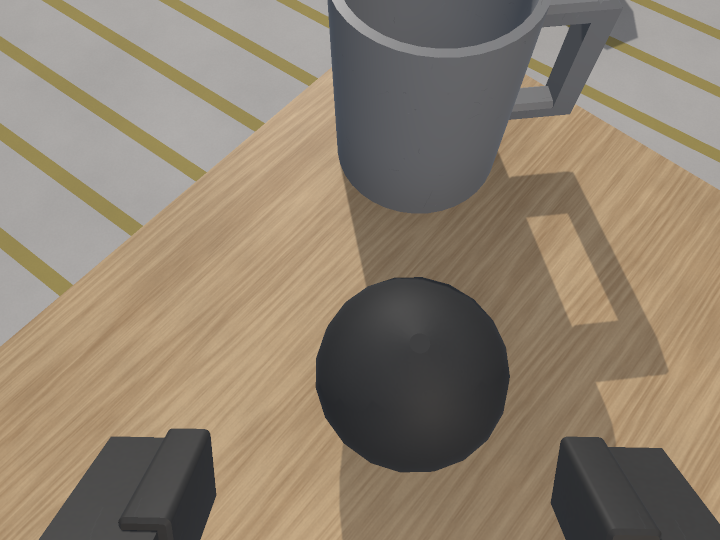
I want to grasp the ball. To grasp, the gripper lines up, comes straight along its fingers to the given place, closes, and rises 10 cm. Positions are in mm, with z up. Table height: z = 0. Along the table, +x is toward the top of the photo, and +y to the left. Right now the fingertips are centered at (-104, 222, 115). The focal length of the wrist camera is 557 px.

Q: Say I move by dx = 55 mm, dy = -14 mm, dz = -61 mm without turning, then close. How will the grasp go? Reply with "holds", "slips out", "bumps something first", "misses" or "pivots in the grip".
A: slips out

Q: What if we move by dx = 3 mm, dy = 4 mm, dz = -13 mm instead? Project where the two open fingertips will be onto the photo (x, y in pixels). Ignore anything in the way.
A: (209, 455) and (503, 461)

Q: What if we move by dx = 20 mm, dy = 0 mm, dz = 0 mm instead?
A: (227, 339) and (537, 345)

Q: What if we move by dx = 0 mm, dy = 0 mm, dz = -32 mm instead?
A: (252, 479) and (505, 485)
